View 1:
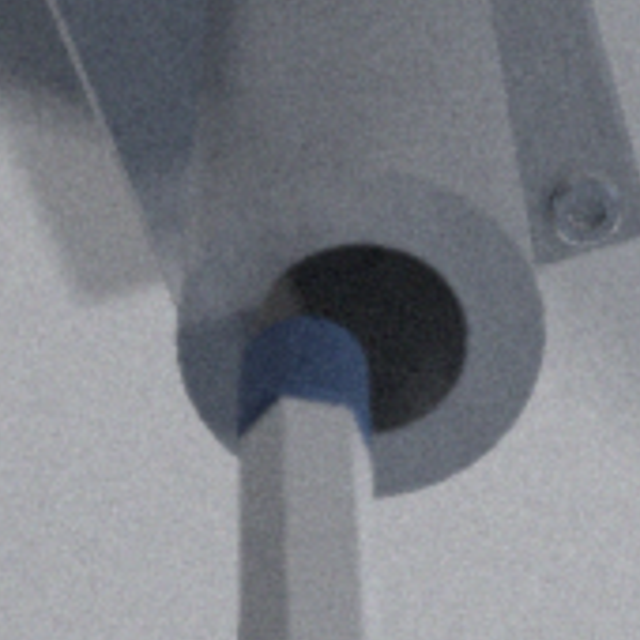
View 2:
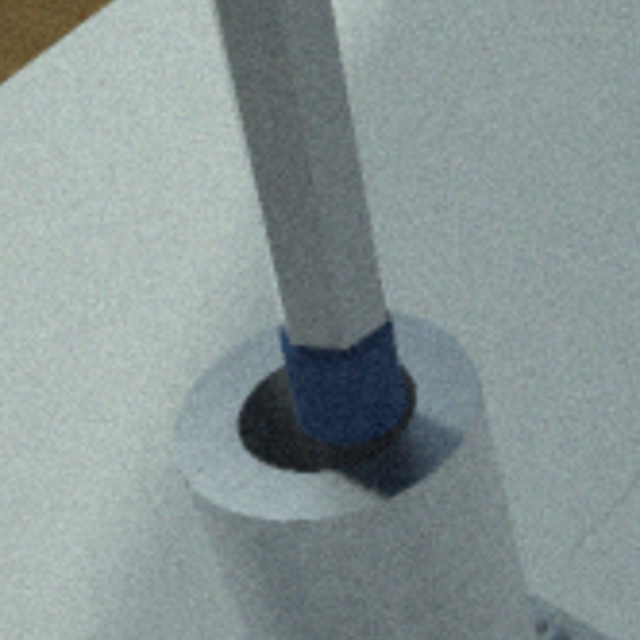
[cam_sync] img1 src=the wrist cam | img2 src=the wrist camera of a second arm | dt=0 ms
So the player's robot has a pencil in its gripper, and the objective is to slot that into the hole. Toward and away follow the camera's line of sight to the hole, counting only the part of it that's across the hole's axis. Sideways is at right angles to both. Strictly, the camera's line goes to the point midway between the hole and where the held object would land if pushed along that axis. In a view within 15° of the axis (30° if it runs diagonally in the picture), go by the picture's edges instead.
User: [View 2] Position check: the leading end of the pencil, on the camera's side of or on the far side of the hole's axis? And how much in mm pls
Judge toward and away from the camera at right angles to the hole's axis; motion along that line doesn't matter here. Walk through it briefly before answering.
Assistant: View 2: leading end at (353, 418), hole at (327, 408)
View 1: leading end at (302, 363), hole at (360, 342)
Let g be the gap along the axis, d the offset away from view 2's camera, and s the offset to the right in view 2
s ≈ 1.7 mm
In view 2 it looks -1.2 mm out along the axis: 0.76 g + 0.65 d = -1.2
In view 1 it looks -3.8 mm across the axis (right is positive): 0.96 d - 0.29 s = -3.8
Solving: g = 1.4 mm, d = -3.4 mm
=> Camera's side, 3.4 mm
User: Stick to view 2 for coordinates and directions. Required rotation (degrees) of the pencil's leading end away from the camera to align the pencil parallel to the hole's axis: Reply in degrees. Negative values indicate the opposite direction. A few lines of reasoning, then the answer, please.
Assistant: If it were straight, the pencil would be seen about 49° from end-on
It's seen about 51° from end-on
Its back end leans 51 - 49 = 2° away from the camera, so its leading end points towards the camera
=> 2
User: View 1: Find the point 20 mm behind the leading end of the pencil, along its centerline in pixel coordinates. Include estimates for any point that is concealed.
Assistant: (308, 554)
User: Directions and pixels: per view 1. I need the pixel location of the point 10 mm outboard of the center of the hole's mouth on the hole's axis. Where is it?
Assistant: (363, 420)
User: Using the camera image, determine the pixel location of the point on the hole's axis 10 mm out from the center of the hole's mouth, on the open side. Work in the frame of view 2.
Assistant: (297, 310)
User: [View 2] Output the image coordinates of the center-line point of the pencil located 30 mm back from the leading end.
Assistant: (284, 71)
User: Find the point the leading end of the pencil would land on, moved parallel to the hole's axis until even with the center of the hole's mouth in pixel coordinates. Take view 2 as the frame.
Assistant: (357, 431)
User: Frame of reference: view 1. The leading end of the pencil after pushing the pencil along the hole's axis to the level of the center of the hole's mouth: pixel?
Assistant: (302, 353)
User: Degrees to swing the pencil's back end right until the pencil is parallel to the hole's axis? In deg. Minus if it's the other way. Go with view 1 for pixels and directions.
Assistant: -1
